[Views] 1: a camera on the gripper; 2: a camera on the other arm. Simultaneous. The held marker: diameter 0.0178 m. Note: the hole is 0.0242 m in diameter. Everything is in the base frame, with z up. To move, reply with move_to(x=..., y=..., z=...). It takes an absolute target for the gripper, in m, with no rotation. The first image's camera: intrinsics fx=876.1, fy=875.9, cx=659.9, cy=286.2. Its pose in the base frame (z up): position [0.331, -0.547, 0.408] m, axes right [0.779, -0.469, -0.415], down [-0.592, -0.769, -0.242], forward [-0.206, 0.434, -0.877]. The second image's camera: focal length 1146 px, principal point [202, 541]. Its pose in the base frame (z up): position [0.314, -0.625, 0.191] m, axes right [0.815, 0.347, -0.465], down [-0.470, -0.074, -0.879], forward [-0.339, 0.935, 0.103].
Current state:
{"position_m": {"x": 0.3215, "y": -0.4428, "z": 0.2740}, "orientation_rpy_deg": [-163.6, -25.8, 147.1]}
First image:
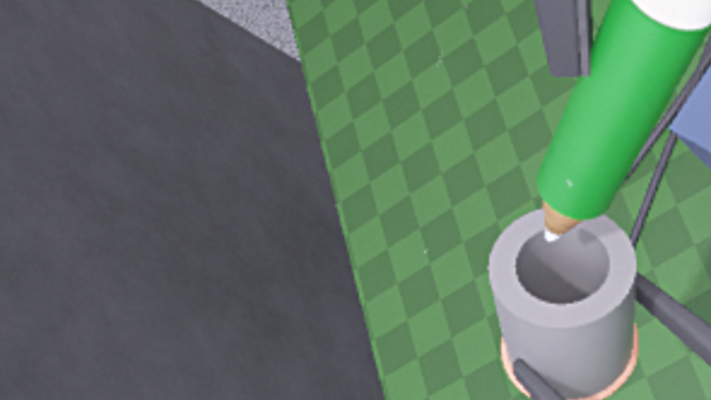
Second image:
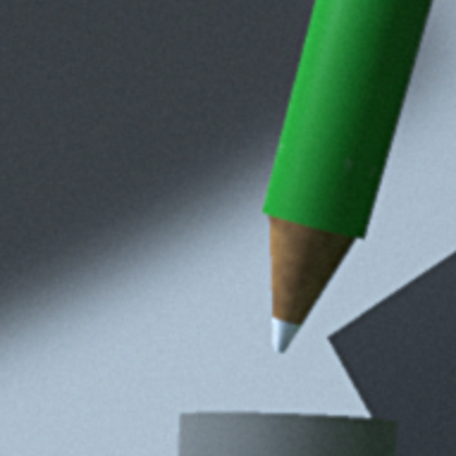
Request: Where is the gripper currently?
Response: {"x": 0.3215, "y": -0.4428, "z": 0.2740}
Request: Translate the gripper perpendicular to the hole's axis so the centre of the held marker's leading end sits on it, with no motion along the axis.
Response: move_to(x=0.3235, y=-0.4437, z=0.2728)
